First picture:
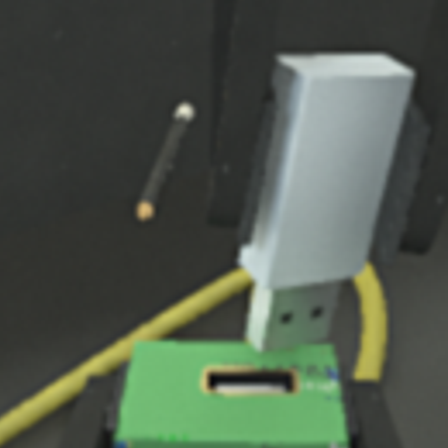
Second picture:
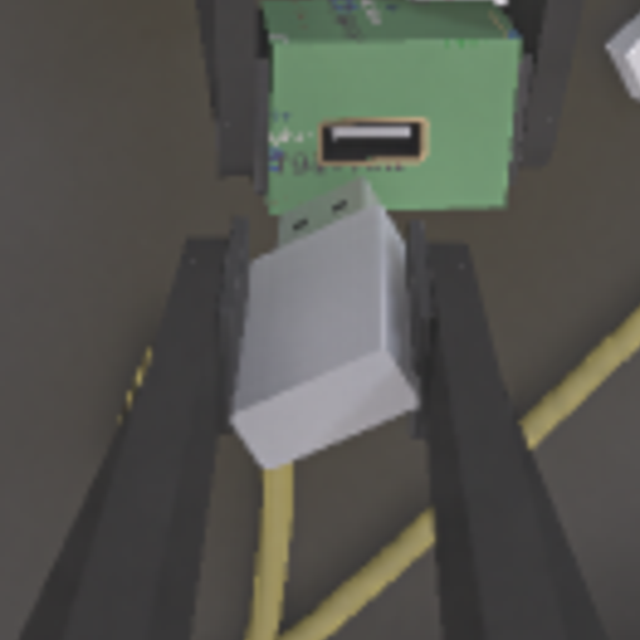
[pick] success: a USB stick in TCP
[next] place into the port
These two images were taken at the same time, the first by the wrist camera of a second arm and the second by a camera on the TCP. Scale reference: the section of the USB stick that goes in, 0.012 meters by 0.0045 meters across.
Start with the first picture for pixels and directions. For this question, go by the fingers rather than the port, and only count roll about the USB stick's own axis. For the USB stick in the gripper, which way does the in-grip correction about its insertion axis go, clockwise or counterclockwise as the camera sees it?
clockwise

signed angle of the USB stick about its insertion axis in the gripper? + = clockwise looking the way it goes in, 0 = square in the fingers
-29°

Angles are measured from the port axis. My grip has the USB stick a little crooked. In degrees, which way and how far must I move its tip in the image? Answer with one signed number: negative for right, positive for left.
-8°

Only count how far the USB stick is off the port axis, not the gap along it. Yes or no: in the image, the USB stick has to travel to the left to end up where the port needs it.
Yes

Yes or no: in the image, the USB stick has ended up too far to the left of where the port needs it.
No

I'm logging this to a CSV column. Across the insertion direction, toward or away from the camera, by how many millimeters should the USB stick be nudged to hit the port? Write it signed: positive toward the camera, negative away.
8.4

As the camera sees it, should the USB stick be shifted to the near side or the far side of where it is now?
the near side

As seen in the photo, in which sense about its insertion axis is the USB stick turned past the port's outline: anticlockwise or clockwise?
anticlockwise
